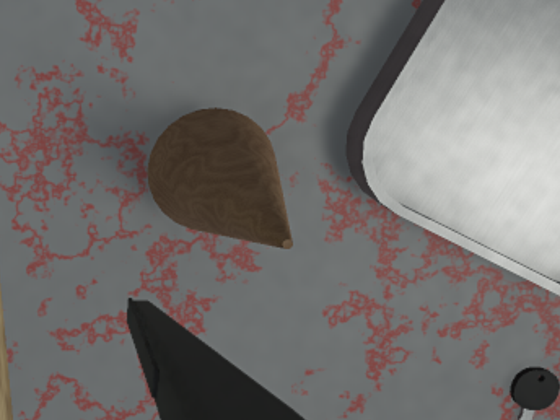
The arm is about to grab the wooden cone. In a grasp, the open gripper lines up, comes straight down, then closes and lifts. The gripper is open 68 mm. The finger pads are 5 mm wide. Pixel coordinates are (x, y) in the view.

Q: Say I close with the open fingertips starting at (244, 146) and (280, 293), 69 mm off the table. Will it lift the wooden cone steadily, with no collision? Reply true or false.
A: true
